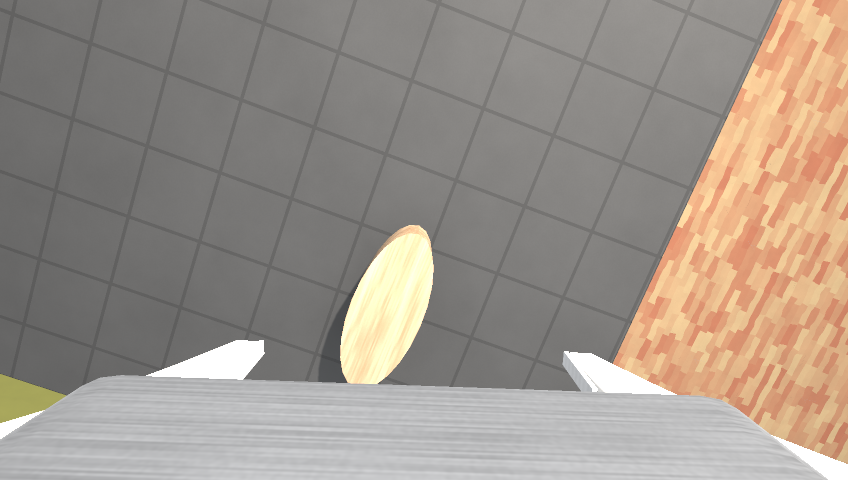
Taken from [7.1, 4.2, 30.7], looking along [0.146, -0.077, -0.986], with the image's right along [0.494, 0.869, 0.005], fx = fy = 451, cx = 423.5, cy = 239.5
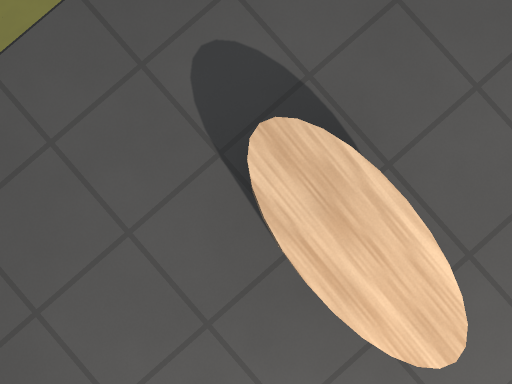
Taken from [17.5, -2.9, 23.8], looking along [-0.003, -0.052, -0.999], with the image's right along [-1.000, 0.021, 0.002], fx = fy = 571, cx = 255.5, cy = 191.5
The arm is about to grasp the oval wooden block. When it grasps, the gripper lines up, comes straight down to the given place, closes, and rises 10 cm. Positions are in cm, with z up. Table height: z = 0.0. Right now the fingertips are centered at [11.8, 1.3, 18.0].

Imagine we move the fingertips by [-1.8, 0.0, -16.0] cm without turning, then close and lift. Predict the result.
A finger catches its edge, and pushes it aside.
